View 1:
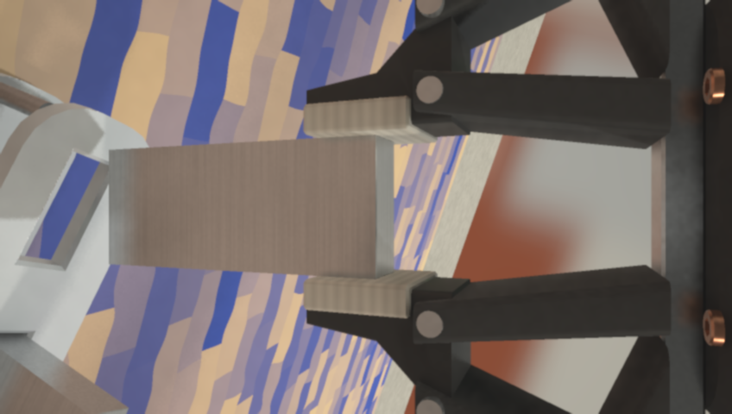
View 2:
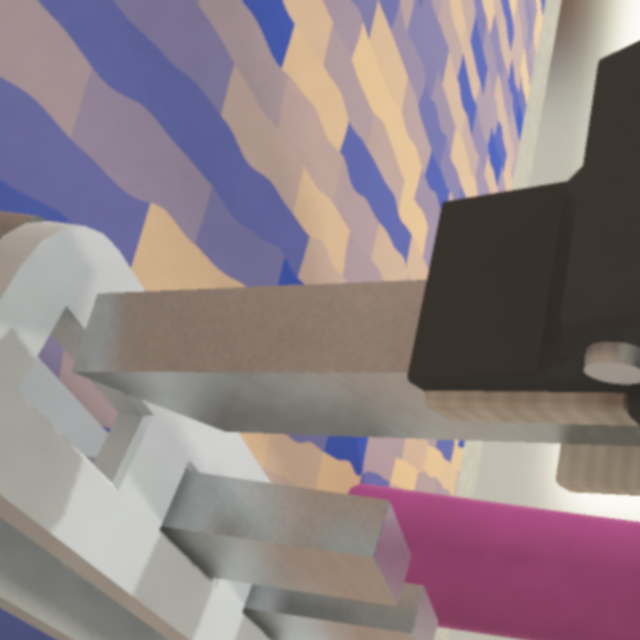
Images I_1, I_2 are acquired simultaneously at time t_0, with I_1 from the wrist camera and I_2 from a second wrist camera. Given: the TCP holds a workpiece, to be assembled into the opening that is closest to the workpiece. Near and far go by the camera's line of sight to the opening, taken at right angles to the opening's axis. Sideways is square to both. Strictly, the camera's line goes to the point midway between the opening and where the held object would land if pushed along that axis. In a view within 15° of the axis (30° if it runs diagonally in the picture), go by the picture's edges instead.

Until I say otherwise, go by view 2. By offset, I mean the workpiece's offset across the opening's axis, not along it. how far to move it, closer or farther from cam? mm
farther, 4.3 mm
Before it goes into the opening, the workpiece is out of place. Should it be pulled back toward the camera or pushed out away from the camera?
Pushed out
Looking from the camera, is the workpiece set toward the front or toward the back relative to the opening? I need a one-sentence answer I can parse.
It is set toward the front.
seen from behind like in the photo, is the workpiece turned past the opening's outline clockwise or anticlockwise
anticlockwise
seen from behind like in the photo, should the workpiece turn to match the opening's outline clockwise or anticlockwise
clockwise
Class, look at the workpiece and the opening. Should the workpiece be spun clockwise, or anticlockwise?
clockwise
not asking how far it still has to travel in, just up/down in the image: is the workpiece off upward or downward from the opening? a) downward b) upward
b
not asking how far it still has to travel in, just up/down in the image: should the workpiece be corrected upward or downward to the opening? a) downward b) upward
a
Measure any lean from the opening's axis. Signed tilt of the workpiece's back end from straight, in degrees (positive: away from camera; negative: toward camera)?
-19°
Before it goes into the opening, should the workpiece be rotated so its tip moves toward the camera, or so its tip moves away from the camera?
It should be rotated so its tip moves toward the camera.
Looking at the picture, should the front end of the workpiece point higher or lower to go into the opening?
higher
